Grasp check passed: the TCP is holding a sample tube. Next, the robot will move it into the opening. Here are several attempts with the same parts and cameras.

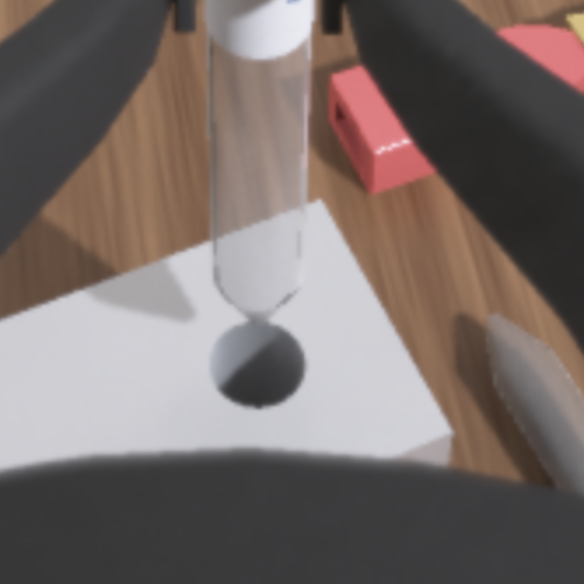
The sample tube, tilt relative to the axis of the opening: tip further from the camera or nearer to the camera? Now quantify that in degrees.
0.0 deg
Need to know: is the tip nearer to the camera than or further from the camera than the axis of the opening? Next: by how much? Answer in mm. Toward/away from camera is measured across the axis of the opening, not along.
0.0 mm
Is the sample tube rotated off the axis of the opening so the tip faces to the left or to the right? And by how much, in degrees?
0.0 deg
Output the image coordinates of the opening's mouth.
x=257, y=363

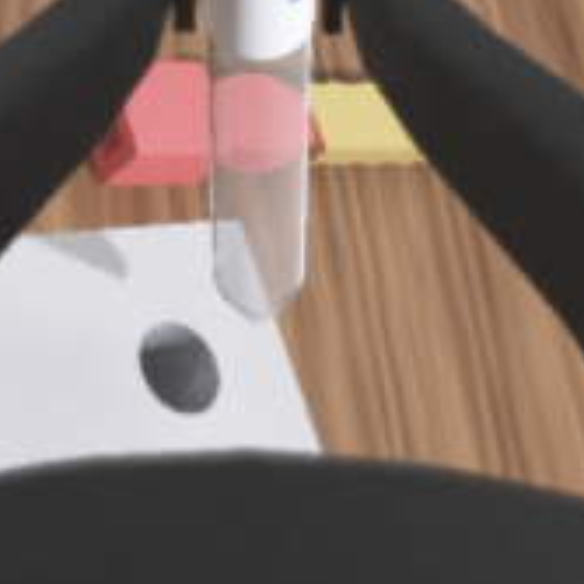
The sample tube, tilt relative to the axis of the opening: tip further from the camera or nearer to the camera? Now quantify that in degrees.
25.0 deg further
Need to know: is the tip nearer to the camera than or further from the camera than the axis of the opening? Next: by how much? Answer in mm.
2.7 mm further
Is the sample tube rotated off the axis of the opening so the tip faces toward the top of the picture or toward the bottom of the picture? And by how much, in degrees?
25.2 deg down
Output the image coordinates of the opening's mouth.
x=179, y=367

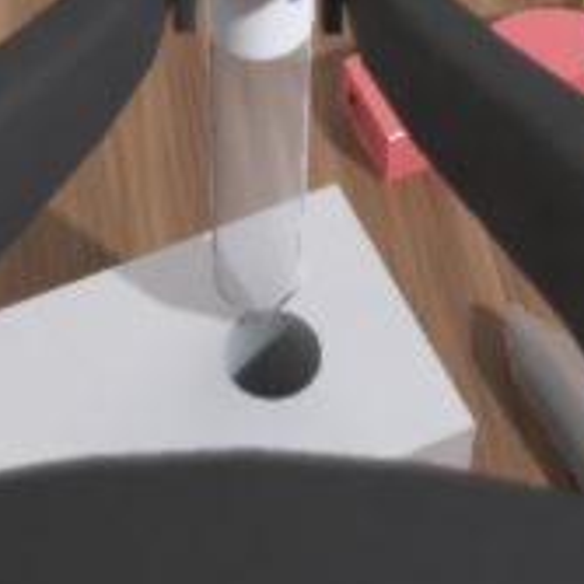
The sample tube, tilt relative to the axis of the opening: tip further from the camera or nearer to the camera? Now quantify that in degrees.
0.0 deg
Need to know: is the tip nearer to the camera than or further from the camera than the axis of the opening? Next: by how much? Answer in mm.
4.0 mm further
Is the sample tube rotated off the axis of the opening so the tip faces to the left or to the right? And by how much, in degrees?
0.0 deg
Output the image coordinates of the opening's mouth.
x=271, y=353

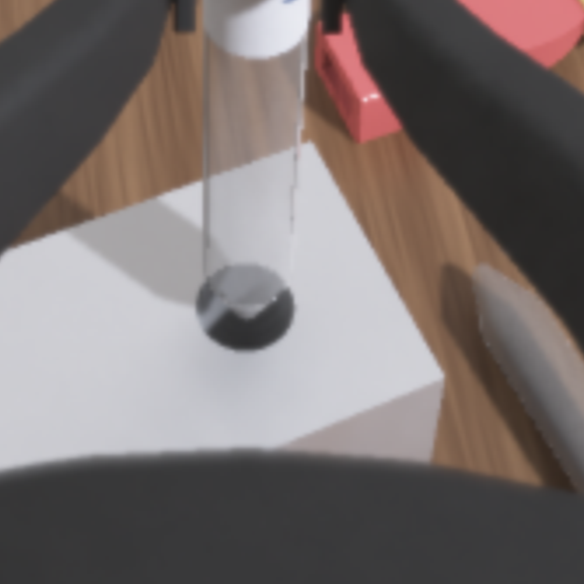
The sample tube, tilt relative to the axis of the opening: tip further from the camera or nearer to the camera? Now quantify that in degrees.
0.2 deg nearer
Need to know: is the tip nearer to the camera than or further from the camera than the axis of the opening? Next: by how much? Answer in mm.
0.4 mm nearer
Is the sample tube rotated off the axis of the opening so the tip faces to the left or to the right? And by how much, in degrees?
0.1 deg right
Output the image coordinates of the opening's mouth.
x=245, y=306

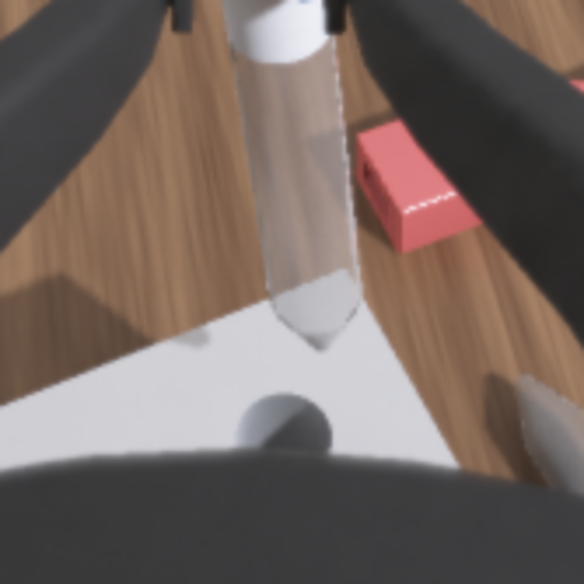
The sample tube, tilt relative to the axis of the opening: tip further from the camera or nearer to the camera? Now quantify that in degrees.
2.2 deg nearer
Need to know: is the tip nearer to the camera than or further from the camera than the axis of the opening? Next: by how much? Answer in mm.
1.6 mm further
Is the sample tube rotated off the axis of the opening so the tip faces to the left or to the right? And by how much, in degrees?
4.3 deg right
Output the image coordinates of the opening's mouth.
x=284, y=436

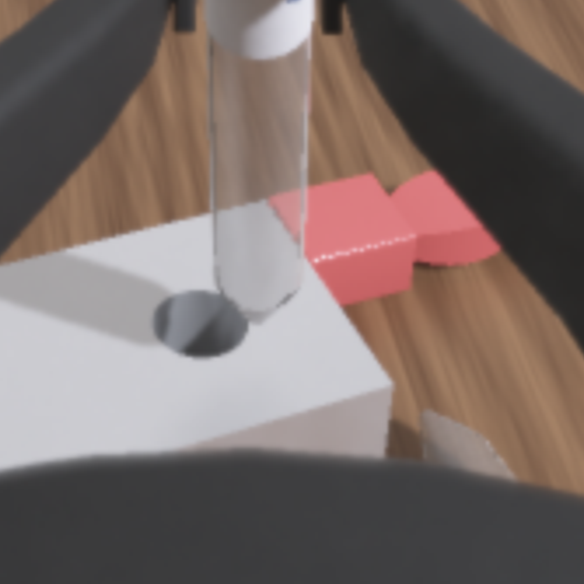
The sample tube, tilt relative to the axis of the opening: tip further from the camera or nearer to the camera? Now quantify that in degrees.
16.1 deg further
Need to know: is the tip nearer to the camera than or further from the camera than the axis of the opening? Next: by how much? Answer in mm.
5.2 mm nearer
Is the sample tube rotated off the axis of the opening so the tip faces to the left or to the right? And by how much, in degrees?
2.7 deg right
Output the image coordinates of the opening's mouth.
x=200, y=323

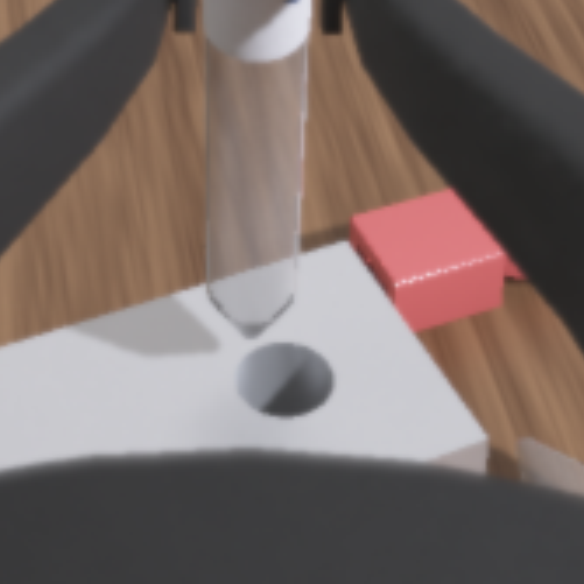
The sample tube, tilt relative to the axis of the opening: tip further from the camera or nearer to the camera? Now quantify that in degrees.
12.9 deg further
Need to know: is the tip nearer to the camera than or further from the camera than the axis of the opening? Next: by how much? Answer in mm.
1.6 mm further
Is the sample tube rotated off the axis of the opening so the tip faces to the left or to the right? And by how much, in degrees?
0.7 deg left
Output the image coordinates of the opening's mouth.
x=284, y=379

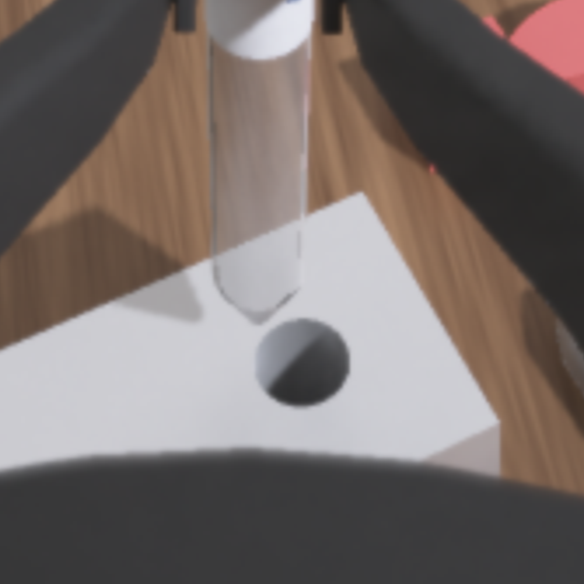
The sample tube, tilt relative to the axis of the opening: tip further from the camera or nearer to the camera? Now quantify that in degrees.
0.8 deg nearer
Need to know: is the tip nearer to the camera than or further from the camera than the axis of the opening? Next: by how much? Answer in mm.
0.8 mm further
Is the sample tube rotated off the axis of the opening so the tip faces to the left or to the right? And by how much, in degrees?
5.3 deg left
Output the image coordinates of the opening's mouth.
x=302, y=362
